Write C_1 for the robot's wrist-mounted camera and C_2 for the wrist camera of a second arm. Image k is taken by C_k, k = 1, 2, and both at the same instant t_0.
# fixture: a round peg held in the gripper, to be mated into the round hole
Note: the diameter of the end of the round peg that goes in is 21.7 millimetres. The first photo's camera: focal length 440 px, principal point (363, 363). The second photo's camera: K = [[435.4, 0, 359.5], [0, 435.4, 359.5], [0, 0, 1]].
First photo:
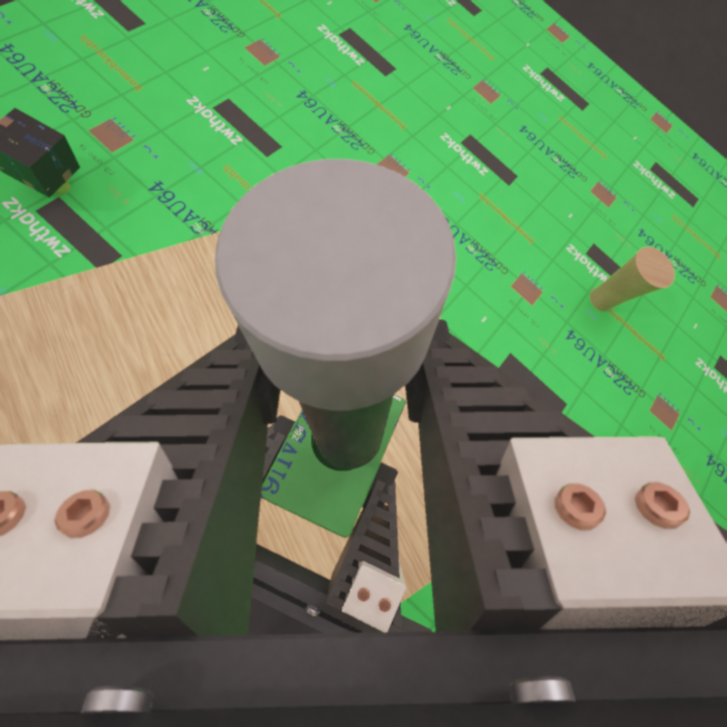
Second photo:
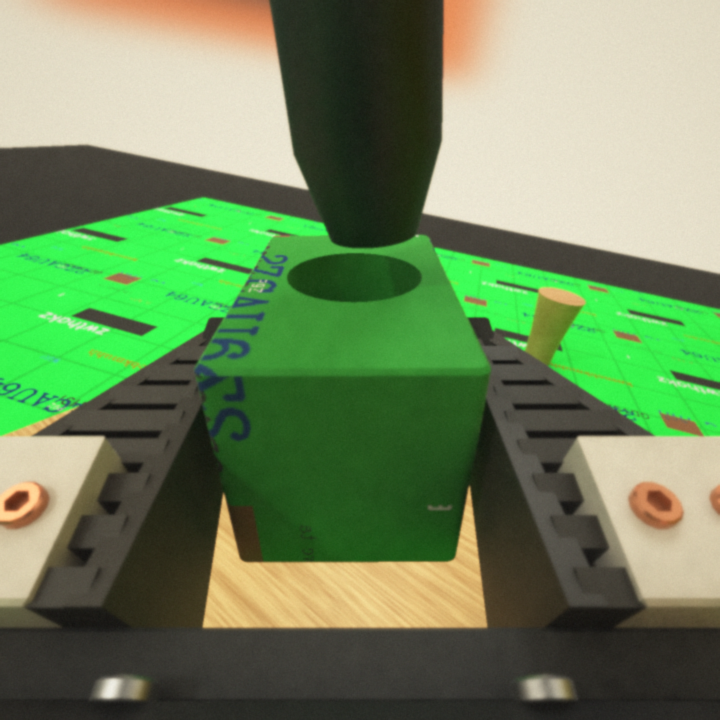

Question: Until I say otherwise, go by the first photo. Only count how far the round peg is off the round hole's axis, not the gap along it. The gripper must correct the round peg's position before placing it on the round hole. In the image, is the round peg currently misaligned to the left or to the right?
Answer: To the right
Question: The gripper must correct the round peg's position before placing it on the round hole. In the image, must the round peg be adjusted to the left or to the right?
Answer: To the left
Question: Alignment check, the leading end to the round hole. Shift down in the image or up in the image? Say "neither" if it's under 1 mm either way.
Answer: Up
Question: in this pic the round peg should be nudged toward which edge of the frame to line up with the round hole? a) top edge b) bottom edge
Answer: a
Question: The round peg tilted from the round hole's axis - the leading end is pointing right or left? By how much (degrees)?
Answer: Right, 5°
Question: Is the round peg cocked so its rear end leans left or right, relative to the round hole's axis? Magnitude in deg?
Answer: Left, 5°
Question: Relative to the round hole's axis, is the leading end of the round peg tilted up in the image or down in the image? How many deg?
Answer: Down, 1°
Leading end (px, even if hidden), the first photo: (349, 443)
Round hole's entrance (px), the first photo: (342, 439)
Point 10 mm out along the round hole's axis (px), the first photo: (344, 433)
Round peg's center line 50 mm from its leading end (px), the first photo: (346, 402)
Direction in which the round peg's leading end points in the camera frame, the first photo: [-0.02, 0.37, 0.93]
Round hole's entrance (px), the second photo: (354, 274)
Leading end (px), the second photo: (373, 234)
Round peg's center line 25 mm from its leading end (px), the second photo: (359, 44)
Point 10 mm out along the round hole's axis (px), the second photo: (354, 215)
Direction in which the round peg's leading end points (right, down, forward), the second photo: [0.09, 0.84, 0.54]
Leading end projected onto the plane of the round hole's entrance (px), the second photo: (372, 278)
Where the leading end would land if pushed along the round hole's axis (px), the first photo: (348, 447)
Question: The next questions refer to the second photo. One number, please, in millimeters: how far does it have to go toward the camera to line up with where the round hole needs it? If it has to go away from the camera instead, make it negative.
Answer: -1.8 mm
